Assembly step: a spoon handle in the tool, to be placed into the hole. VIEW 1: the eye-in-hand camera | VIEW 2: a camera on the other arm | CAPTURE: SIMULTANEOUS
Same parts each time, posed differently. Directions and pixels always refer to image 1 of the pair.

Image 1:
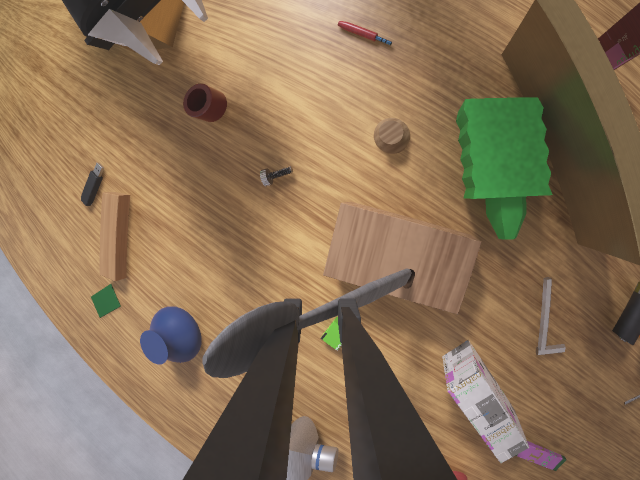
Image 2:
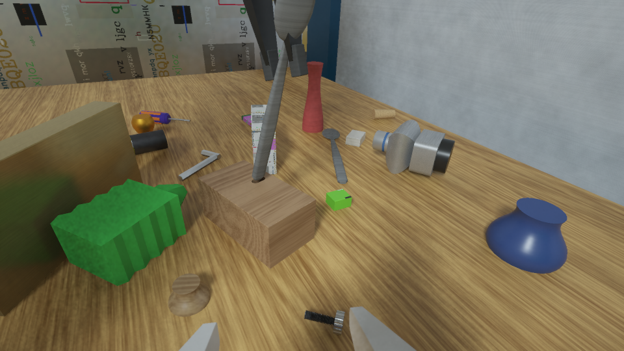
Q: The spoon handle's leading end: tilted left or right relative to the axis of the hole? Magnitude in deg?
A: right, 18 degrees
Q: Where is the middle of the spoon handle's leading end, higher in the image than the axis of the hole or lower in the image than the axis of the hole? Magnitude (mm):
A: higher, 2.4 mm
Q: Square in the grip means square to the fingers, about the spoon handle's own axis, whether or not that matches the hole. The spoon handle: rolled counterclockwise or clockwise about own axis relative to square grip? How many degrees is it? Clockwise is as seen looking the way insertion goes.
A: clockwise, 26 degrees
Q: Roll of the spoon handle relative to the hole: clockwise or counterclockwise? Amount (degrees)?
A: clockwise, 10 degrees
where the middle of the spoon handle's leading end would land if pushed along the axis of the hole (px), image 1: [406, 275]
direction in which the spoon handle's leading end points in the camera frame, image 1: [0.53, -0.05, 0.85]

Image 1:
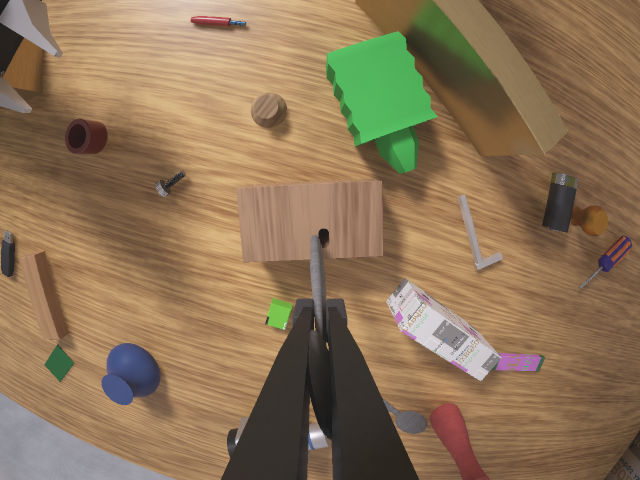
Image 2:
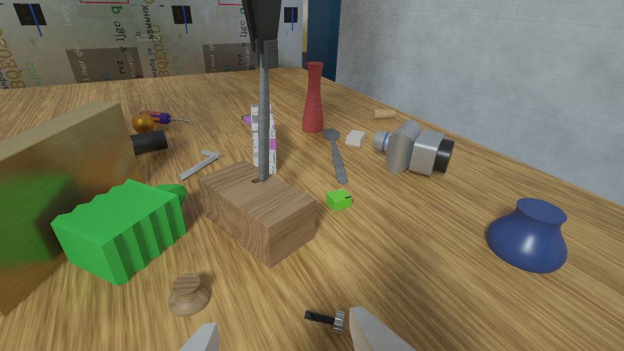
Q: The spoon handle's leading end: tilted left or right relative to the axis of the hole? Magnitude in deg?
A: left, 1 degree
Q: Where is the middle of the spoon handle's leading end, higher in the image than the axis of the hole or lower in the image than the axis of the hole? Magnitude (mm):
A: lower, 2.0 mm
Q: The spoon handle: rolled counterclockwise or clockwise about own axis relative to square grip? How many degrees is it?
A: counterclockwise, 19 degrees
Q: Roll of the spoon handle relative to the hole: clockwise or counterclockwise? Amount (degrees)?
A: counterclockwise, 16 degrees
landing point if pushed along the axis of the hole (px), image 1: [316, 241]
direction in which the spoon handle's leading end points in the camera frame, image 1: [-0.03, -0.28, 0.96]

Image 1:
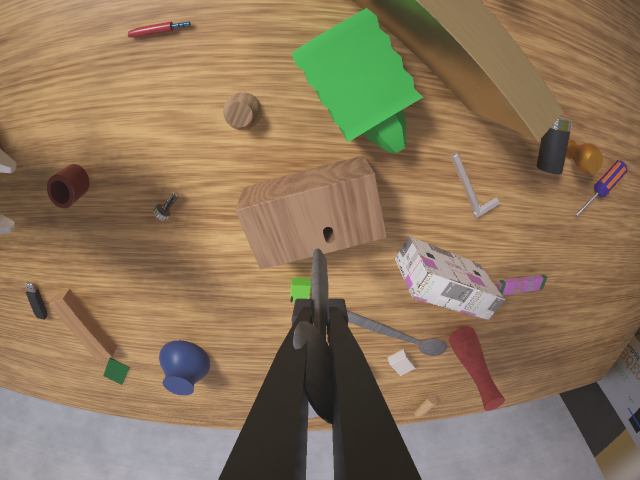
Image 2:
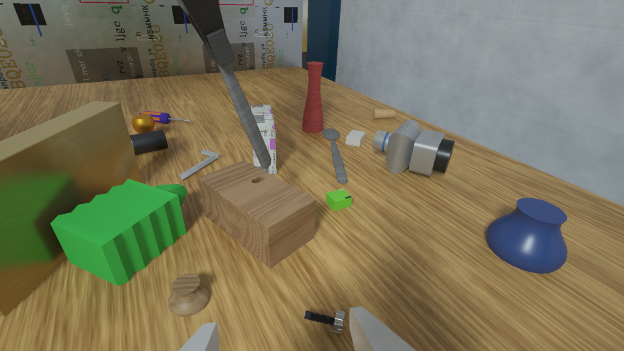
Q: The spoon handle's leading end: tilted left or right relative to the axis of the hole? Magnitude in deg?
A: right, 1 degree
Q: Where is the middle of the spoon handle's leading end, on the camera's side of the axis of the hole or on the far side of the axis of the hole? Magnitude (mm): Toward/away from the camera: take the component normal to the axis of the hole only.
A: far side, 5.1 mm
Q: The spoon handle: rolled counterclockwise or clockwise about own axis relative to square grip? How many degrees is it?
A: counterclockwise, 30 degrees
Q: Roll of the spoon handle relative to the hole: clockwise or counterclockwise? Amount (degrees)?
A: counterclockwise, 15 degrees
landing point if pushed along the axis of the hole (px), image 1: [318, 243]
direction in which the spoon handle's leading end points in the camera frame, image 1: [0.00, -0.18, 0.98]
